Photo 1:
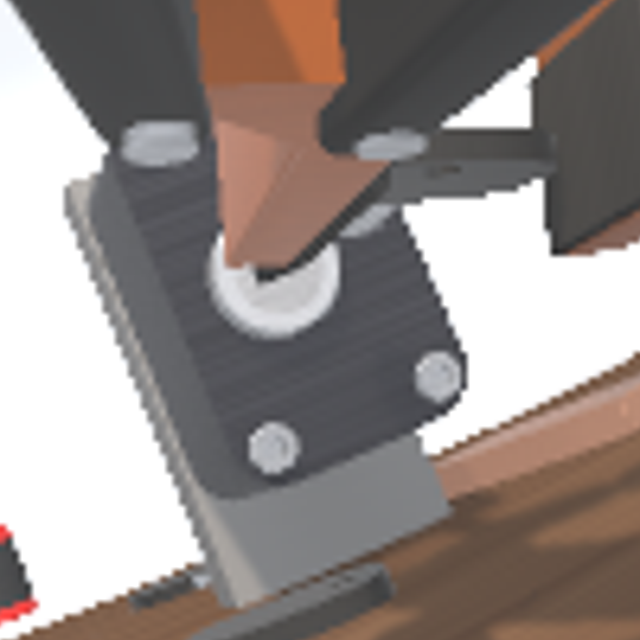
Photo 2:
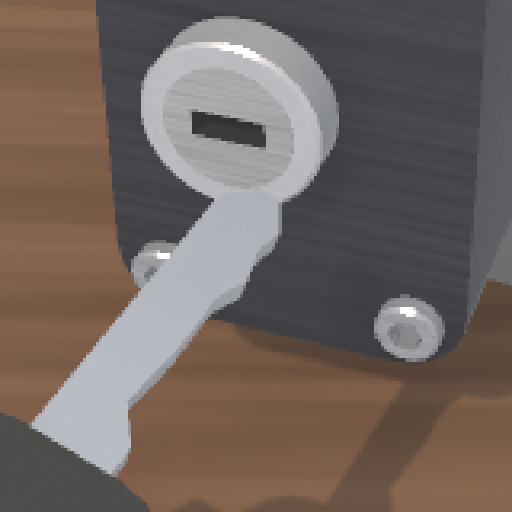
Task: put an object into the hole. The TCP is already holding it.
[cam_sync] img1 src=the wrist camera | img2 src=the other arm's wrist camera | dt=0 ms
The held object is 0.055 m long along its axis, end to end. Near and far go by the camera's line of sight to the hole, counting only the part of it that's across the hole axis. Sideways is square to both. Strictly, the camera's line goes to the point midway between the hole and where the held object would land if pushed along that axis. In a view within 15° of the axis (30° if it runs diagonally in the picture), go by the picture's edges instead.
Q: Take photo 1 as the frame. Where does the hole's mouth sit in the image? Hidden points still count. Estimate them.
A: (278, 267)

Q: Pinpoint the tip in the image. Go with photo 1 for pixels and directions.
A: (343, 228)

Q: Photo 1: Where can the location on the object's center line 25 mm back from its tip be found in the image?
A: (384, 197)

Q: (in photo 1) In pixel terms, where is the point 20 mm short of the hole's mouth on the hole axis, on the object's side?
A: (313, 232)

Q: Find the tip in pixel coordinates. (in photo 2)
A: (266, 203)

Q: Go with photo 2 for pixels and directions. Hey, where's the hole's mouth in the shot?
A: (228, 129)

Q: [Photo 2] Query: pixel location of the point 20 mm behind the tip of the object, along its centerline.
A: (141, 363)

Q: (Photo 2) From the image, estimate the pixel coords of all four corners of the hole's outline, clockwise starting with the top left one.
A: (191, 109), (264, 124), (265, 149), (192, 134)

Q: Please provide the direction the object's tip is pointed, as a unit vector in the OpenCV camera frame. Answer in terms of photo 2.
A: [0.39, -0.56, 0.74]

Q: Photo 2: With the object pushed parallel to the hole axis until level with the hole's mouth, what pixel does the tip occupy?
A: (306, 141)

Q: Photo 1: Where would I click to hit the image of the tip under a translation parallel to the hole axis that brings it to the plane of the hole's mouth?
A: (325, 245)

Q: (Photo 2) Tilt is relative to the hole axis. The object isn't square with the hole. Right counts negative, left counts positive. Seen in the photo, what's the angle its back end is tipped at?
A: 3°

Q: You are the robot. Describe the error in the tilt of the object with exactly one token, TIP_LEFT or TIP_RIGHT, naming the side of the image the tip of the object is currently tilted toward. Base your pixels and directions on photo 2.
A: TIP_RIGHT

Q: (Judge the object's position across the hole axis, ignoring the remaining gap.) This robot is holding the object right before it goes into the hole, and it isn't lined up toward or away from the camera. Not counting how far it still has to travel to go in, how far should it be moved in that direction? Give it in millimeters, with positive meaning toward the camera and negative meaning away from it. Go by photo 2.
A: -4.0 mm

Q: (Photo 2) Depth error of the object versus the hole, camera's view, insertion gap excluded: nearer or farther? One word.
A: nearer

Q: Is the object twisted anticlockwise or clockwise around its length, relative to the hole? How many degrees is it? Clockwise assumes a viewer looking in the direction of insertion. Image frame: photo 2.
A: 20 degrees clockwise

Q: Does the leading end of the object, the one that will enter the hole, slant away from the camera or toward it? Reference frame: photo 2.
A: toward

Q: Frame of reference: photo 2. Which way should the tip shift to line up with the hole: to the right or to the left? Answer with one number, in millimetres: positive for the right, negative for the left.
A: -6.3

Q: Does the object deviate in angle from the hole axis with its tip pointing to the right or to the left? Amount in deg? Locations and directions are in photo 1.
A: 4 degrees right

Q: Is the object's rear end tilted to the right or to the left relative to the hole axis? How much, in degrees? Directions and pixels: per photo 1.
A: 4 degrees left
